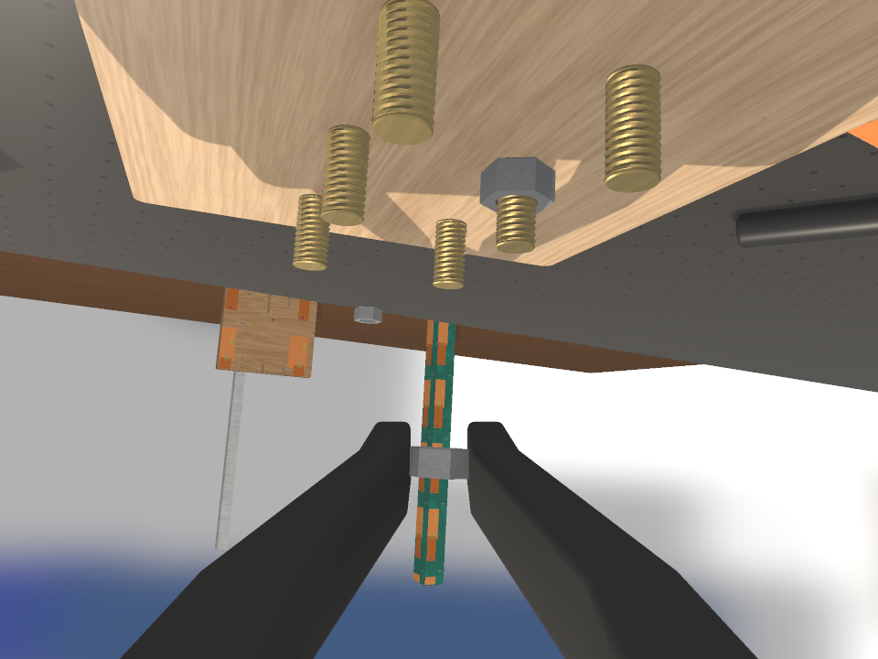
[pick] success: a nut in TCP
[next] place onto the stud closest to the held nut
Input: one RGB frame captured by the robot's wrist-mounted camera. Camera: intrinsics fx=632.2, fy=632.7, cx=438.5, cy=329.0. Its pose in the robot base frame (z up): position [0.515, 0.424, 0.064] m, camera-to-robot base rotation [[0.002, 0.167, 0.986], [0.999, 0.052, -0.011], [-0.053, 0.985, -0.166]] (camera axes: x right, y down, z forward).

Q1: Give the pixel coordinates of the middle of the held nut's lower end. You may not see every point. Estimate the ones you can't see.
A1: x=439, y=447
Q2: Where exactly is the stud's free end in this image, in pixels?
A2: x=448, y=285
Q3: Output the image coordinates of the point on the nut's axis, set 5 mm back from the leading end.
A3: x=438, y=469
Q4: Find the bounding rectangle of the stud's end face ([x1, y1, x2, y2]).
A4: [432, 282, 463, 289]
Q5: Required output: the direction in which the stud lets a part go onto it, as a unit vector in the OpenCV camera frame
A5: [0.05, -0.98, 0.17]
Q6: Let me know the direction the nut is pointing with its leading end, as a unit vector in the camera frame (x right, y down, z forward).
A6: [0.05, -0.98, 0.17]
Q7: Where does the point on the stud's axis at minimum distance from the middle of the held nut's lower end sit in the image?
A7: x=439, y=447
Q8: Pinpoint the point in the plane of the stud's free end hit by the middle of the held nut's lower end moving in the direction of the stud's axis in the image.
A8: x=448, y=285
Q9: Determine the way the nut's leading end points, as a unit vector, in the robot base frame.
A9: [0.00, 0.00, -1.00]
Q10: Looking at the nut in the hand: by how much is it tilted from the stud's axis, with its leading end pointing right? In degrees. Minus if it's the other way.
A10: 0
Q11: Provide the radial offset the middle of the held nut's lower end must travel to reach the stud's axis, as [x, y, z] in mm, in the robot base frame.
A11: [-0.1, 0.0, 0.0]
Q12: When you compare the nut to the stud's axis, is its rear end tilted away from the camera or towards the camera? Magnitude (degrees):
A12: 0 degrees
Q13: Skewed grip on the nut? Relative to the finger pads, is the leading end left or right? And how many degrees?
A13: 3 degrees right
